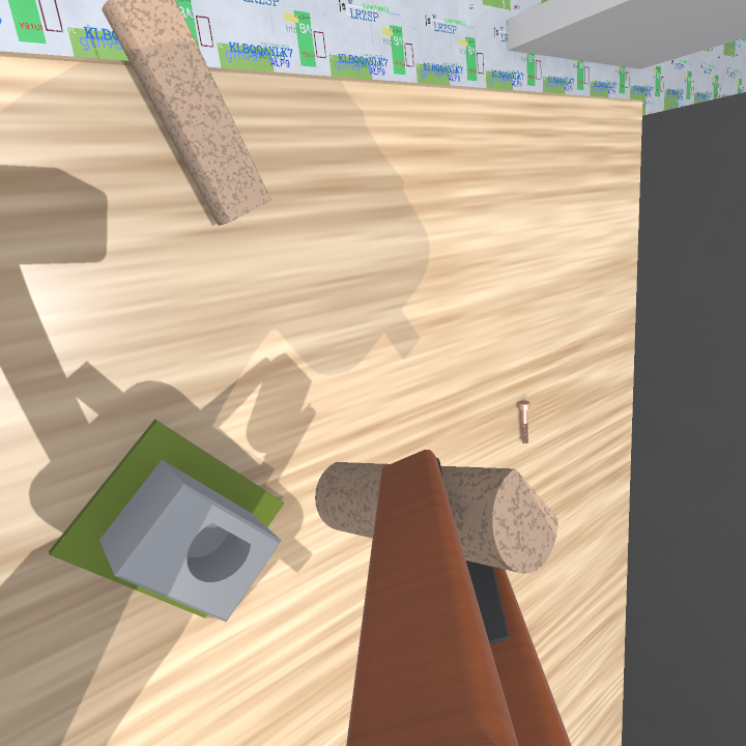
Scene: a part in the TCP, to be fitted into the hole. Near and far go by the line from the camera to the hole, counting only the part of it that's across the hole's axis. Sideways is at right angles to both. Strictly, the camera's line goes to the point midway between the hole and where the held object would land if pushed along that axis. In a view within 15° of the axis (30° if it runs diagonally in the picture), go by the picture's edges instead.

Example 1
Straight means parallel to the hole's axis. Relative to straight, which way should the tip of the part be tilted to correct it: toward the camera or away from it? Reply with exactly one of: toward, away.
toward
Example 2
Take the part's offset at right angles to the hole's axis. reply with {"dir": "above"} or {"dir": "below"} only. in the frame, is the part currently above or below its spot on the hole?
{"dir": "above"}
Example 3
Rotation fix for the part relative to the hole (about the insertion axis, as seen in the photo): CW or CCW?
CCW
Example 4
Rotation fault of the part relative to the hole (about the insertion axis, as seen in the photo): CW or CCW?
CW
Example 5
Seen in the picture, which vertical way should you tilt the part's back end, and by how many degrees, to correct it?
Down, 11°
